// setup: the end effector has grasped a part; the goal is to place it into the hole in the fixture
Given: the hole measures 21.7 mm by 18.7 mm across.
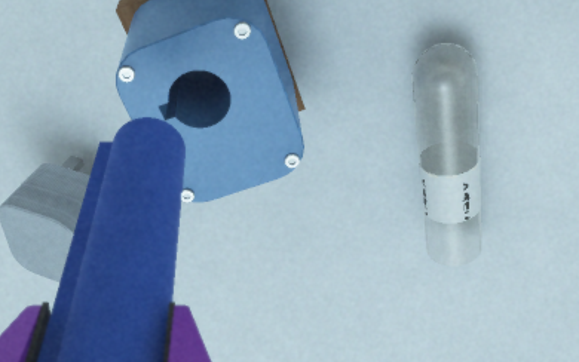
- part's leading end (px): [149, 148]
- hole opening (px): [199, 99]
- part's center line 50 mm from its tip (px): [128, 272]
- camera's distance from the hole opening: 22.4 cm
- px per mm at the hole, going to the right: 3.4
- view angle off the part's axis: 30 deg
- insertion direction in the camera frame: [0.00, -0.60, 0.80]
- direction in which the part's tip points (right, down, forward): [0.00, -0.60, 0.80]
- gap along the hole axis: 37 mm
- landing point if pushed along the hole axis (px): [160, 85]
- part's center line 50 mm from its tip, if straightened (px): [128, 272]
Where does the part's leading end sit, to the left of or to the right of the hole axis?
left
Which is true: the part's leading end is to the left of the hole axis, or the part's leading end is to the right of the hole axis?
left
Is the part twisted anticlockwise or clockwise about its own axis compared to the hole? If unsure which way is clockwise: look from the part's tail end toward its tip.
clockwise
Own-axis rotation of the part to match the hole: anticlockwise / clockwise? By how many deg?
anticlockwise, 21 deg
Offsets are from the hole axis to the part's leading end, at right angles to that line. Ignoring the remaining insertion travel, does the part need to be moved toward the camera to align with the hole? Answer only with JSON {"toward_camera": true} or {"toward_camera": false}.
{"toward_camera": false}
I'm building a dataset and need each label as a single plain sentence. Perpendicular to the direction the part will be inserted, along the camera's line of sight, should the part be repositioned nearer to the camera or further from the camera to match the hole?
It should be repositioned further from the camera.
